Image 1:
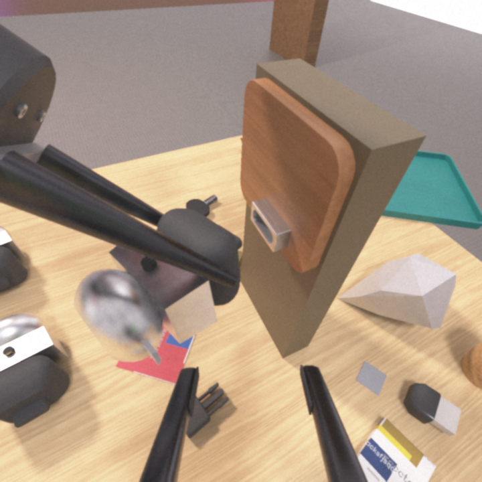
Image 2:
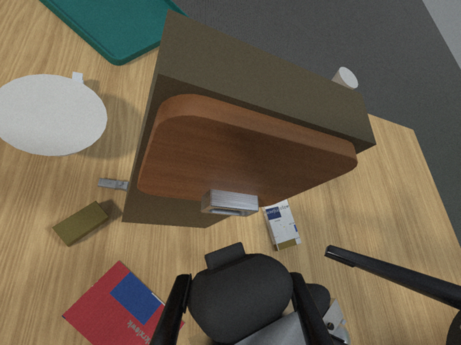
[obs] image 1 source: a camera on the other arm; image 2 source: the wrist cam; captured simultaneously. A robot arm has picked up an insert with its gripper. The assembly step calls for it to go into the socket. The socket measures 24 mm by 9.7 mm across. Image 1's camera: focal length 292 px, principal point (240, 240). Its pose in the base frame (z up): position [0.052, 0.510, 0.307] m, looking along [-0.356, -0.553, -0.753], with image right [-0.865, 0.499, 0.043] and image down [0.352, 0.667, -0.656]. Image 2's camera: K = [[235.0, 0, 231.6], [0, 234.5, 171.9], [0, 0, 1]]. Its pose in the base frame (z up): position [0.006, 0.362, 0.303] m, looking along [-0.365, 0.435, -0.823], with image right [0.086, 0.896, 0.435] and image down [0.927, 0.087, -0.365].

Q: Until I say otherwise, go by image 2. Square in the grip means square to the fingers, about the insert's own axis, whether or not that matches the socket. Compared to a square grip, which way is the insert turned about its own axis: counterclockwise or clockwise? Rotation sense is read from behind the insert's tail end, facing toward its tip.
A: Clockwise

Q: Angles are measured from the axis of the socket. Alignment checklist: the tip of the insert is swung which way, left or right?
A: left

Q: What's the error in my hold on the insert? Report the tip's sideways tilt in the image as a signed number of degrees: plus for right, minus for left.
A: -18°

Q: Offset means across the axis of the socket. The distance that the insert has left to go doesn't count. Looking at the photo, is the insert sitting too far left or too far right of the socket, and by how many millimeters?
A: Too far left, 3.7 mm

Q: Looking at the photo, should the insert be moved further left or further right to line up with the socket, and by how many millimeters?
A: Further right, 3.7 mm

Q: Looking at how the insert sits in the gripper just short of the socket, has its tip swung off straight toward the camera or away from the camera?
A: Its tip has swung 9° toward the camera.

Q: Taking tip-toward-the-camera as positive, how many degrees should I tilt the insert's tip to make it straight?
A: -9 degrees

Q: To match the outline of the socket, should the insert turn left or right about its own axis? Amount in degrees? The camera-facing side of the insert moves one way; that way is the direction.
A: 8 degrees right

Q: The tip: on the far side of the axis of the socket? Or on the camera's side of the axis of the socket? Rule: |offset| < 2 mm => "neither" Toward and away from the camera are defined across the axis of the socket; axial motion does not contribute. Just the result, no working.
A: neither

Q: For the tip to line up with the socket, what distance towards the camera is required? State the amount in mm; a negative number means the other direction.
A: 0.9
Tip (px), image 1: (229, 235)
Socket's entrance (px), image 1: (262, 226)
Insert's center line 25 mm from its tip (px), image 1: (194, 260)
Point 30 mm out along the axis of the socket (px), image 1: (213, 242)
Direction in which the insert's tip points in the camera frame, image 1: [0.70, -0.52, 0.48]
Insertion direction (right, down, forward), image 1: [0.90, -0.29, 0.31]
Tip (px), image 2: (223, 248)
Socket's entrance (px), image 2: (229, 212)
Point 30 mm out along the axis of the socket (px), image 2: (230, 271)
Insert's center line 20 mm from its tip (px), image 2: (235, 287)
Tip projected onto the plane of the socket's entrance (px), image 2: (223, 212)
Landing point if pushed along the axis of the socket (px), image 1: (259, 225)
